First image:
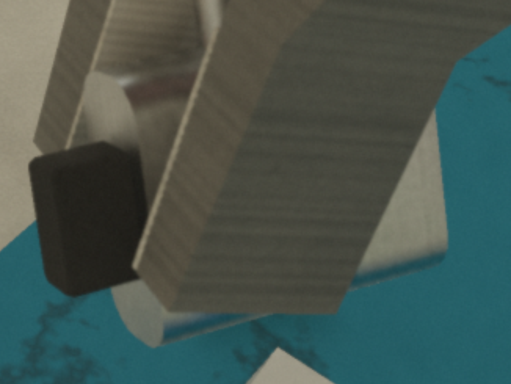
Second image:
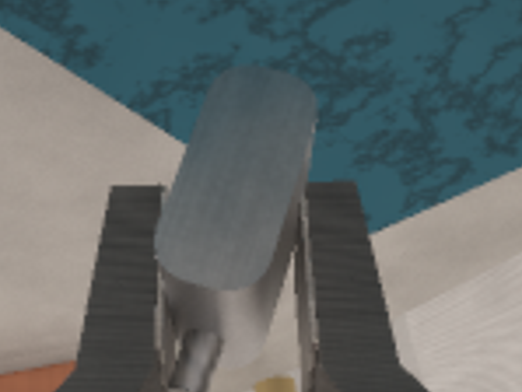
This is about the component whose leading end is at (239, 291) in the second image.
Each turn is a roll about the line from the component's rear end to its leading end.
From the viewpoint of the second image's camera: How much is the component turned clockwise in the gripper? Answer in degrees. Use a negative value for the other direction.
+18
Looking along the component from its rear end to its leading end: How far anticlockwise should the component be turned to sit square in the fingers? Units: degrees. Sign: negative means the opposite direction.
+18
